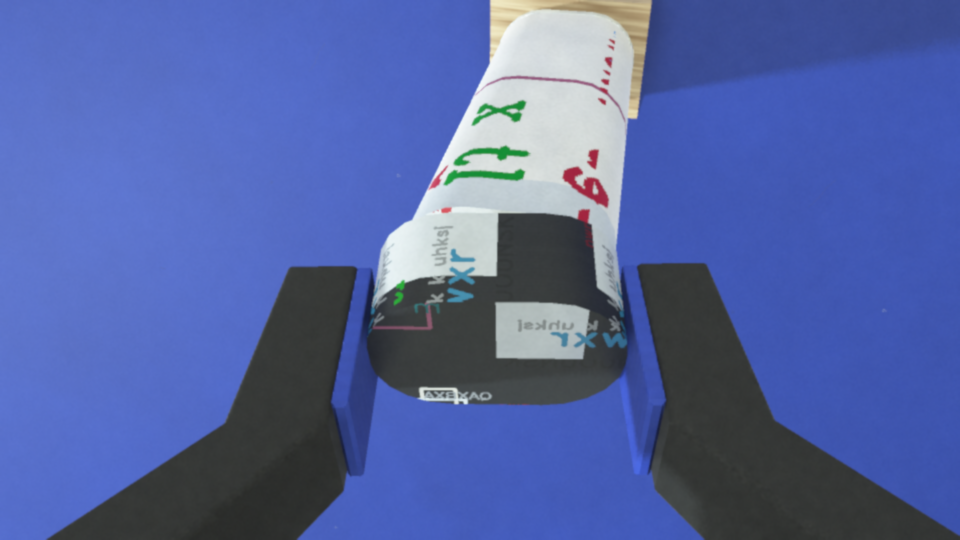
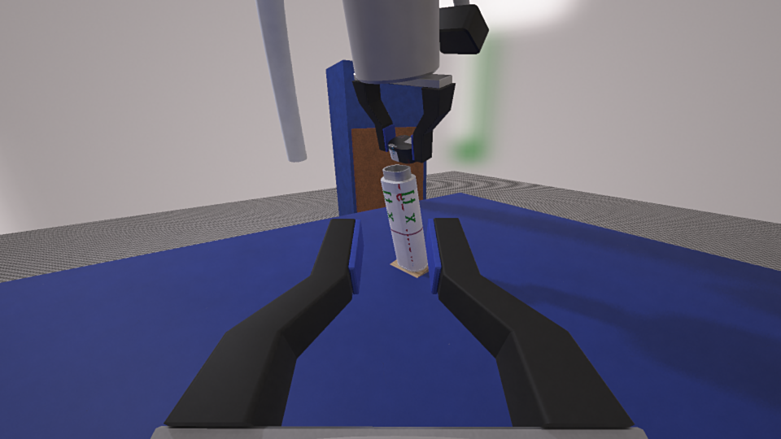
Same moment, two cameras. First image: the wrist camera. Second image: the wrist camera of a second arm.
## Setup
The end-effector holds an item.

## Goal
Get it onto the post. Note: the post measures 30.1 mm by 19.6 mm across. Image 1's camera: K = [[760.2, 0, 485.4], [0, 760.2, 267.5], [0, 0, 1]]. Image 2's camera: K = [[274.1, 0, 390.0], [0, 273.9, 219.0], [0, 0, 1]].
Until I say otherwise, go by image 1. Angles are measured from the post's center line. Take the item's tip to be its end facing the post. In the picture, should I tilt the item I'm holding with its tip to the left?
No
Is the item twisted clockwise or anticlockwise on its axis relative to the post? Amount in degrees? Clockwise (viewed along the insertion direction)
0°
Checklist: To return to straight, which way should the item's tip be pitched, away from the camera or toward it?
The tip should be pitched 11° away from the camera.
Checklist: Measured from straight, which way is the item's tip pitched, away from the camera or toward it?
The tip is pitched 11° toward the camera.
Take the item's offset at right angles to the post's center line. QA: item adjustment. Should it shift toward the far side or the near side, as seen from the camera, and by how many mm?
Far side, 14.9 mm
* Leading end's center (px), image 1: [498, 269]
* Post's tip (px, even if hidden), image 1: [493, 312]
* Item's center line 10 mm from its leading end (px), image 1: [497, 324]
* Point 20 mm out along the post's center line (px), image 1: [468, 399]
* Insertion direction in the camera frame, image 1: [0.19, -0.58, 0.79]
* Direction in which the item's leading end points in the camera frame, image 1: [0.03, -0.75, 0.66]
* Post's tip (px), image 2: [396, 168]
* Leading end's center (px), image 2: [406, 156]
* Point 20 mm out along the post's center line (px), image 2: [392, 148]
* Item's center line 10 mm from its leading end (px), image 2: [404, 147]
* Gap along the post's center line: 7.9 mm
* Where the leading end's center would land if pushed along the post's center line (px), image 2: [408, 163]
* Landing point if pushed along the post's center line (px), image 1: [507, 238]
